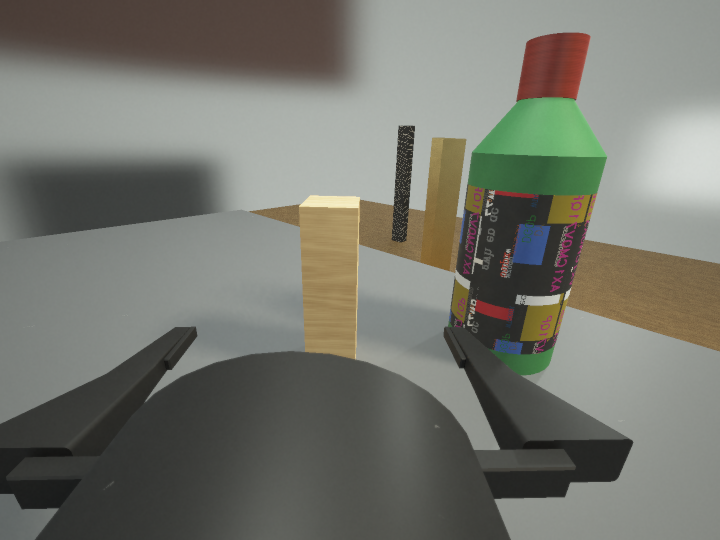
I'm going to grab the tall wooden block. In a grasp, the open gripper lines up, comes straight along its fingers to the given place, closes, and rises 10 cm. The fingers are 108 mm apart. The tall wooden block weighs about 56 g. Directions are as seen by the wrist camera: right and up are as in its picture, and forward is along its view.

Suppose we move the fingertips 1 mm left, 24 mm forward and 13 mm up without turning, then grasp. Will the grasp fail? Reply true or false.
true
